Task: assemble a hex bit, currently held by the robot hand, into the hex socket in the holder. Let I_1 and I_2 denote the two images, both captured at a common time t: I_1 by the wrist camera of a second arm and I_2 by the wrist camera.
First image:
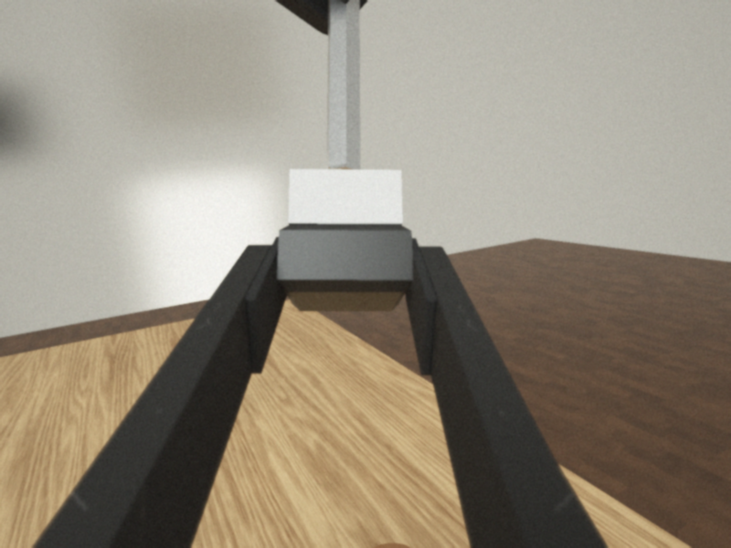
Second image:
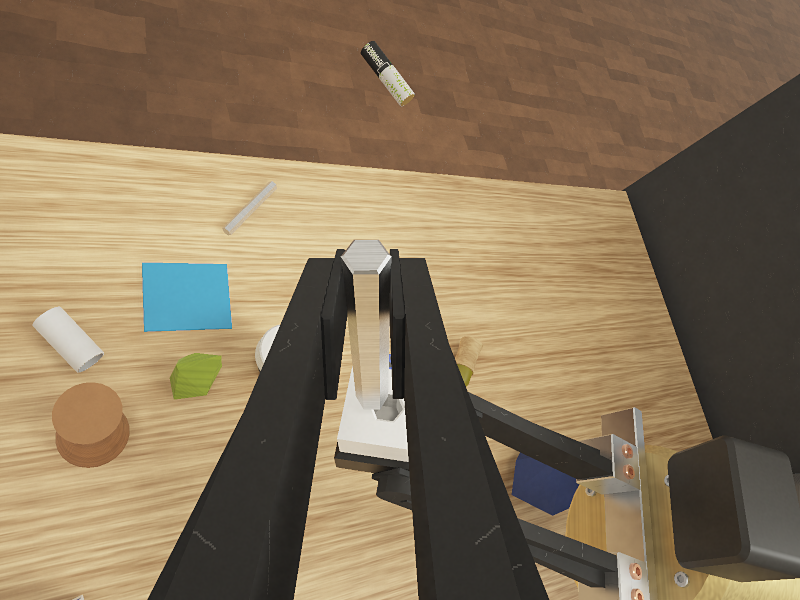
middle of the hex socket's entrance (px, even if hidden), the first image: [345, 192]
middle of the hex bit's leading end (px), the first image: [343, 173]
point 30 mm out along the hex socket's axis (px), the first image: [346, 70]
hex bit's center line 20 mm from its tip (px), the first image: [343, 94]
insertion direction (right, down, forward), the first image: [0.01, 0.97, -0.23]
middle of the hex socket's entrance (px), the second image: [387, 406]
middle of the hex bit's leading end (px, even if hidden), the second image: [372, 397]
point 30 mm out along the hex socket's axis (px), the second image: [388, 355]
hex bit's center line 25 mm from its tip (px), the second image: [370, 352]
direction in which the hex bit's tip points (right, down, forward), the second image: [-0.03, 0.53, 0.85]
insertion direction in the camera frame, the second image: [-0.03, 0.53, 0.85]
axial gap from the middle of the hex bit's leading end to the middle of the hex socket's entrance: 6 mm
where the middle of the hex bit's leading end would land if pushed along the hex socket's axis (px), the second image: [372, 406]
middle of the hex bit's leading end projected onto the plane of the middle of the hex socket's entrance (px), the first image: [343, 199]

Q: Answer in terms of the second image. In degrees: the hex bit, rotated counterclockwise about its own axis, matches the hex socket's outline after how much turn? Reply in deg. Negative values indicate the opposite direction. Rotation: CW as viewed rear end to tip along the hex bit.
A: -9

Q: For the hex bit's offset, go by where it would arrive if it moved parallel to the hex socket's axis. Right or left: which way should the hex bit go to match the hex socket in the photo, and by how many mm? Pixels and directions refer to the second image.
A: Right, 4 mm

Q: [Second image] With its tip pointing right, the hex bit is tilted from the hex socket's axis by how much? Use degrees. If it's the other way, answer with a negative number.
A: 0

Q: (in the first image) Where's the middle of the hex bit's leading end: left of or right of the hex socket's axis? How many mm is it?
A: left, 1 mm

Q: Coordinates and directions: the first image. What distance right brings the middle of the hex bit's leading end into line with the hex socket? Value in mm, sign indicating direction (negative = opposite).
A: 1
